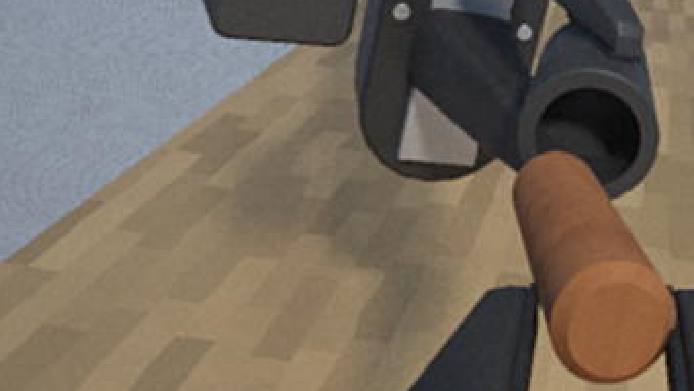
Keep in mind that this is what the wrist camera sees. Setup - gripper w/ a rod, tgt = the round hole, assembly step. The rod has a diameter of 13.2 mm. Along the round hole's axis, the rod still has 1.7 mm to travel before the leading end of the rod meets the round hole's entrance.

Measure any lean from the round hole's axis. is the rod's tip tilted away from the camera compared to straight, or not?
yes
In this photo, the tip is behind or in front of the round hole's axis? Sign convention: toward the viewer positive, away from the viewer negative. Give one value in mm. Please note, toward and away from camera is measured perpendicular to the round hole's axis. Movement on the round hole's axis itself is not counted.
-8.6
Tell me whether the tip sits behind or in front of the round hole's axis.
Behind
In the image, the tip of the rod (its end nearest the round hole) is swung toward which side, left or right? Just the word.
left
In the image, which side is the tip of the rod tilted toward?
Left
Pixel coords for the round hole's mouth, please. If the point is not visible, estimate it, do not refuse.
[588, 138]
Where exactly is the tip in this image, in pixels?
[553, 190]
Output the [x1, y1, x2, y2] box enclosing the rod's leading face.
[521, 159, 584, 221]
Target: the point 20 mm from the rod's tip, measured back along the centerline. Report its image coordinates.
[574, 236]
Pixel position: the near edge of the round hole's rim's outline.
[594, 87]
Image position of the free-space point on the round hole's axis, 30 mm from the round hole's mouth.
[581, 225]
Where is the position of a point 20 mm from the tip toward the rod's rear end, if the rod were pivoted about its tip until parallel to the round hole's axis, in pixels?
[542, 253]
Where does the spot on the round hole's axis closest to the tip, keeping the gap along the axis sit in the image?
[587, 141]
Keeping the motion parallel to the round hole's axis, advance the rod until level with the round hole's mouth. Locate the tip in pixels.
[553, 185]
